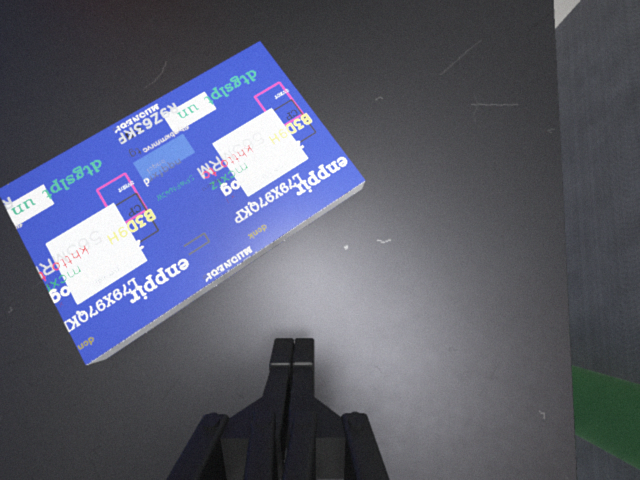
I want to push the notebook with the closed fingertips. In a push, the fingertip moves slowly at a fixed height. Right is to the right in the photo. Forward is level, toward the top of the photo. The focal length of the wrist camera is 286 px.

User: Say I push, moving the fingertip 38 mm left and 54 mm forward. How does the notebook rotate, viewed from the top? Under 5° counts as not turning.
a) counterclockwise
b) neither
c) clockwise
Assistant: b

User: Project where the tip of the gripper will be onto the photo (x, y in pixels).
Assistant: (215, 233)

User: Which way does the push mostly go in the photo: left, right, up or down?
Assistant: up

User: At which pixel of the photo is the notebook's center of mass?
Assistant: (188, 189)

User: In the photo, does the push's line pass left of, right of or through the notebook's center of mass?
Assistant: Through it
